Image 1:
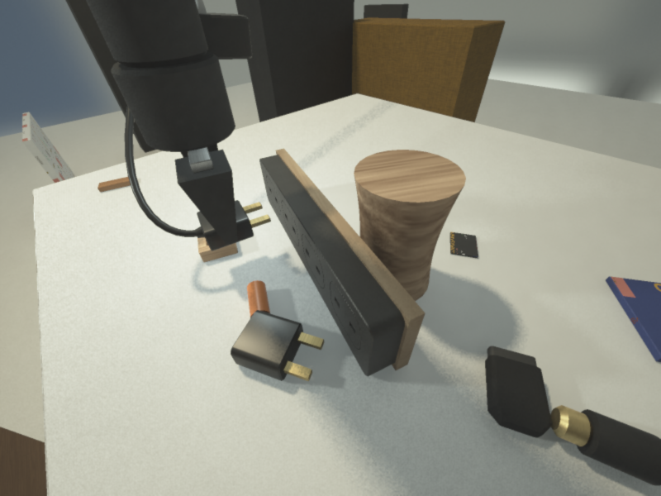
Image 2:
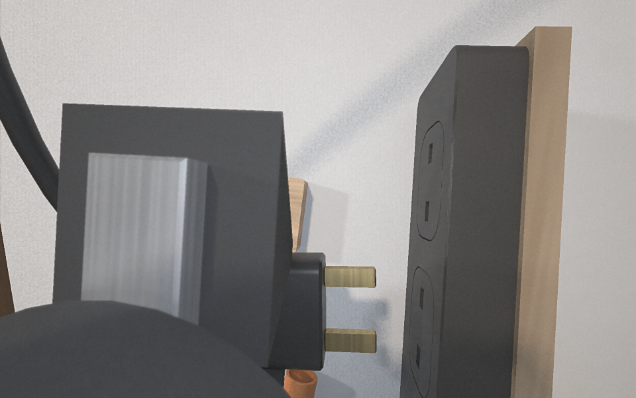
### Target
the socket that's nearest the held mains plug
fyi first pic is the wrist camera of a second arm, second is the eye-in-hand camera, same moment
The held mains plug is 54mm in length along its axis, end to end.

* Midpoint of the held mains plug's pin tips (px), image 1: (265, 211)
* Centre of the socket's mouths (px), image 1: (290, 223)
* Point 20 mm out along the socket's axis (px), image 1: (269, 229)
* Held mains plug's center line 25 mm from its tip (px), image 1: (237, 220)
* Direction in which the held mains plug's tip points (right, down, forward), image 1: [0.88, -0.35, 0.32]
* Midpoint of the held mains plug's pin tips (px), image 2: (376, 309)
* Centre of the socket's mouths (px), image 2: (419, 327)
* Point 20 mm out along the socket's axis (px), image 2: (366, 321)
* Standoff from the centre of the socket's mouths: 18.2 mm
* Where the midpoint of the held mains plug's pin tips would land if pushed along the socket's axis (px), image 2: (430, 314)
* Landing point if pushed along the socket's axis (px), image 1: (284, 205)
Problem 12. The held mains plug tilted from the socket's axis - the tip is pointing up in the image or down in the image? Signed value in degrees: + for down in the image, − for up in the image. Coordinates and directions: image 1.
-2
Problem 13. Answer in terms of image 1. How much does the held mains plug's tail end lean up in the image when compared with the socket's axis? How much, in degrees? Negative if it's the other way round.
-2
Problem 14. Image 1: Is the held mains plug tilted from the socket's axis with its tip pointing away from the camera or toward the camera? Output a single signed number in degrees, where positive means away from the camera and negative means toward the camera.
+3
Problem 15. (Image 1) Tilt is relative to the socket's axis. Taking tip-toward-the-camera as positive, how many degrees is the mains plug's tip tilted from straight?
-3 degrees
